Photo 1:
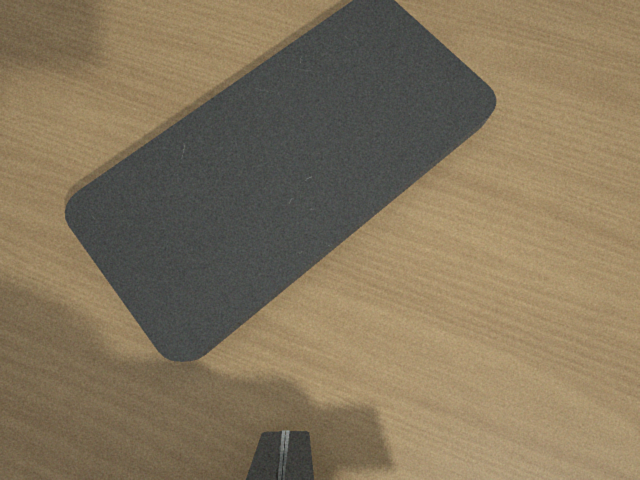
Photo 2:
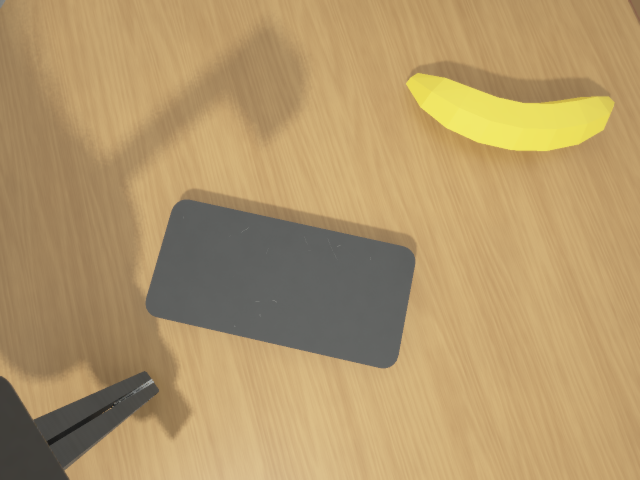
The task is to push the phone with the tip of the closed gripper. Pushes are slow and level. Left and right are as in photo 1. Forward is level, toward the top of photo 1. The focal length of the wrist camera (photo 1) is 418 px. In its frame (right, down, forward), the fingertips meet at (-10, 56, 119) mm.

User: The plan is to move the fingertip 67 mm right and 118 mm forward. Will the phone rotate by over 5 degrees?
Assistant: Yes.

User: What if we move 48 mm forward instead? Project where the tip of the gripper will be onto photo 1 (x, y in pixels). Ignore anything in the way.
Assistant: (289, 269)
